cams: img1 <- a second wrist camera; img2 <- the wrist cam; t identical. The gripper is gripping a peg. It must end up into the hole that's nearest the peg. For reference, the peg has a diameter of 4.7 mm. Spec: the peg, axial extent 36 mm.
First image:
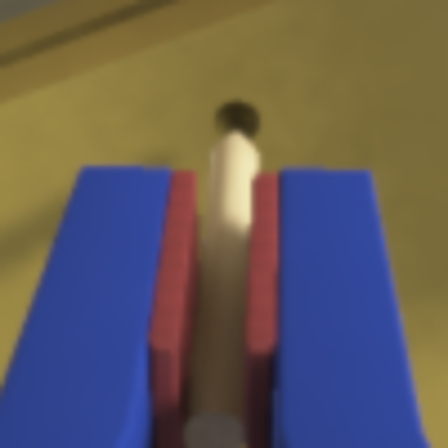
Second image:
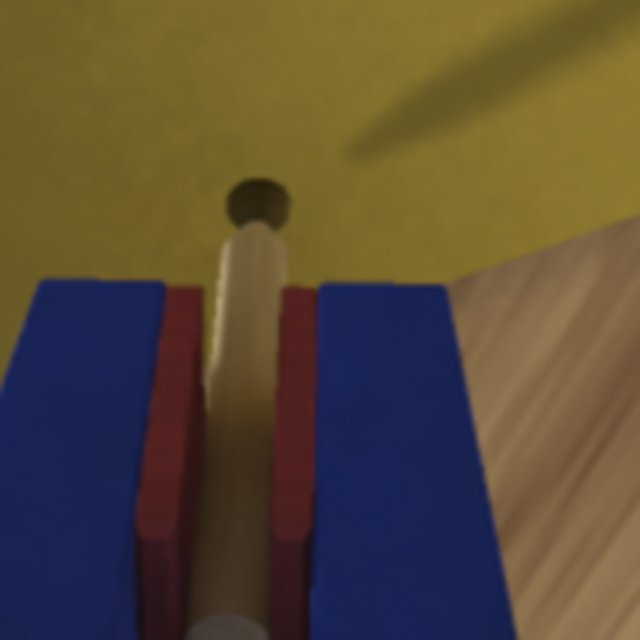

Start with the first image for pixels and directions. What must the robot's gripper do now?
It's lined up and straight, so guide it straight in.
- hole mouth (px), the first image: (236, 121)
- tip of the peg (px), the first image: (235, 140)
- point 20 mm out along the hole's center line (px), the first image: (227, 255)
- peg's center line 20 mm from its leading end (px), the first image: (225, 280)
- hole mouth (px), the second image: (258, 206)
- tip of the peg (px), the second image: (257, 232)
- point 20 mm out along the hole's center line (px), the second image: (245, 394)
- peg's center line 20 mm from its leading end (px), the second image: (243, 429)
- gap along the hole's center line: 3.1 mm
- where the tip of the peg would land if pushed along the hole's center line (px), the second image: (258, 206)
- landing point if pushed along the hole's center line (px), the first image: (236, 121)
